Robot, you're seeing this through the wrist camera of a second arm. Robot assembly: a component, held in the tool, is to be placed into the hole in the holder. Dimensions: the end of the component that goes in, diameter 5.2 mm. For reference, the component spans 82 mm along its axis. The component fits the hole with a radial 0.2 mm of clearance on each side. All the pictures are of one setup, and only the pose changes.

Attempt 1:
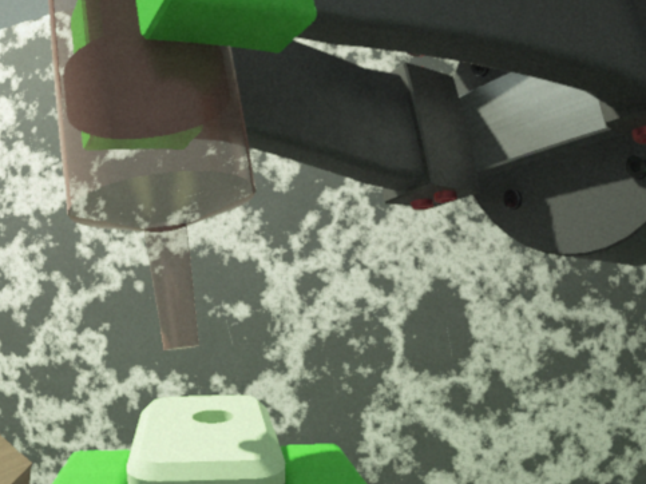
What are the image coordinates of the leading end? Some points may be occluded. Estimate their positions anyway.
[181, 348]

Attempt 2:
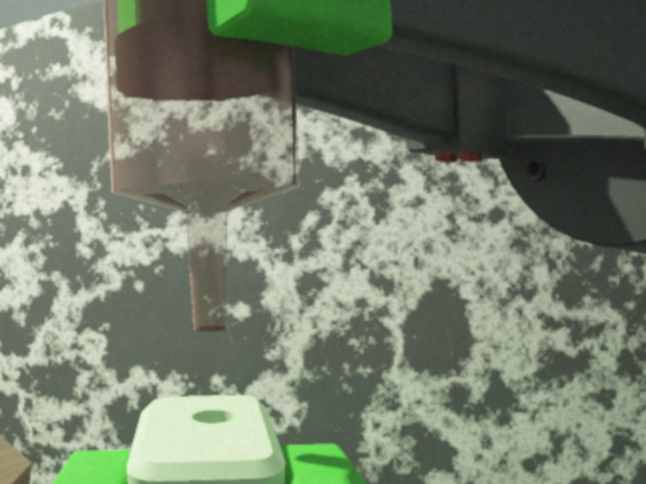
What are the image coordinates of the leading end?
[210, 328]

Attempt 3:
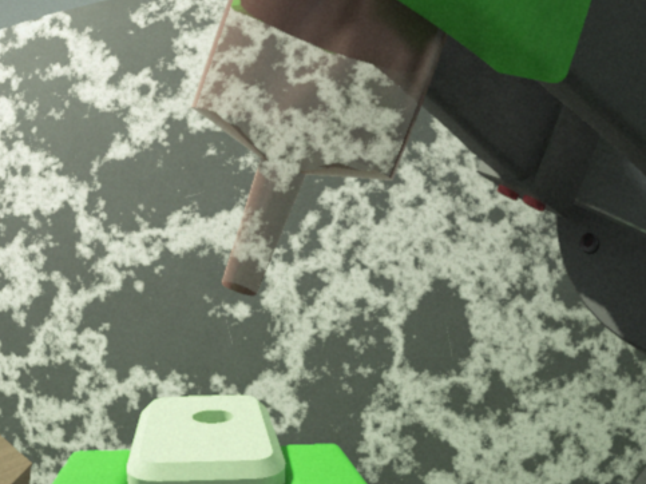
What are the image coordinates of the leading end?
[239, 288]

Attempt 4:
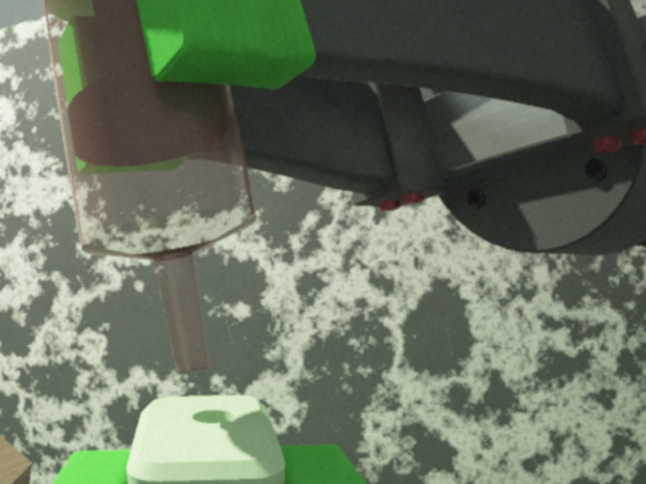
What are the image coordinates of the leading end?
[193, 369]

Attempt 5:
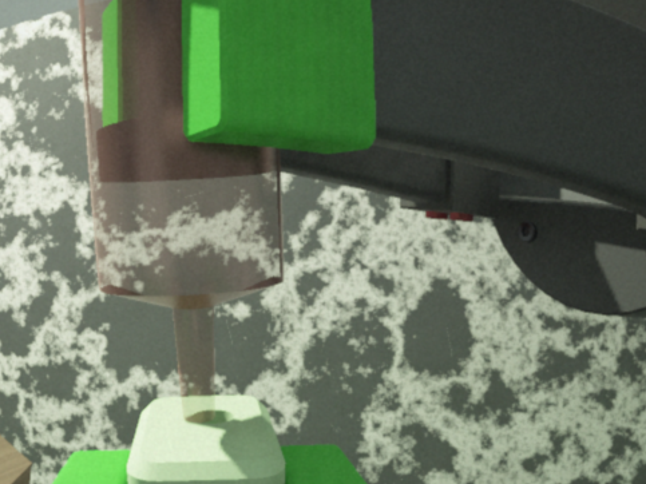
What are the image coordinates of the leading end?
[199, 417]

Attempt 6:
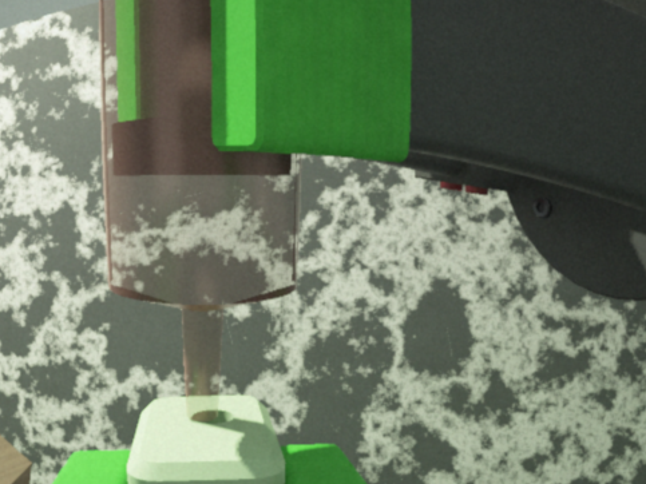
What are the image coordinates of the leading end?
[202, 414]

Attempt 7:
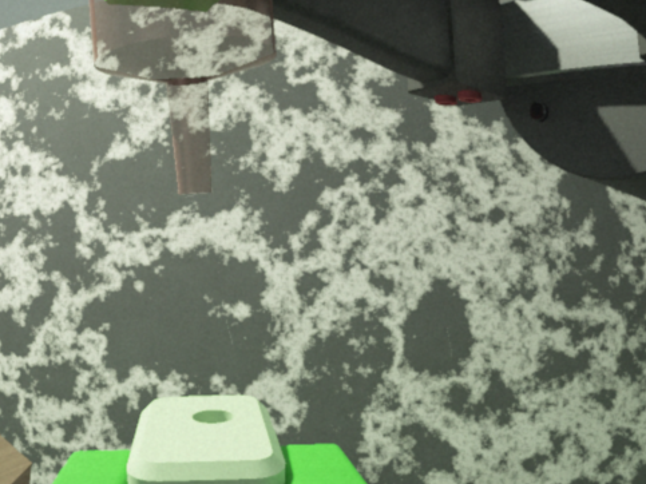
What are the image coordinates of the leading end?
[195, 193]

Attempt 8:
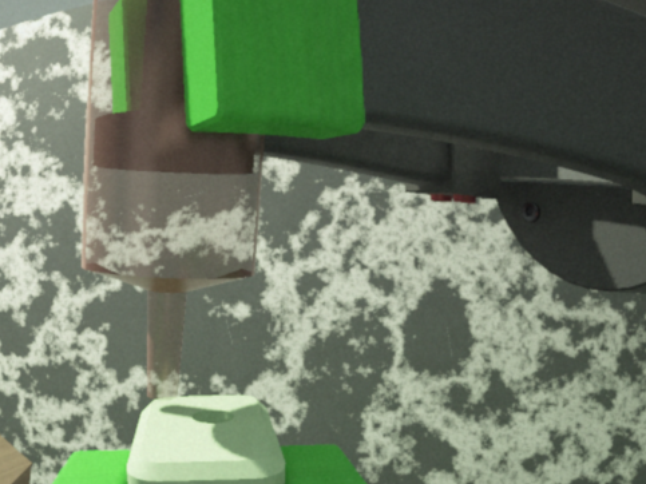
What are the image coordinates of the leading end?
[162, 395]
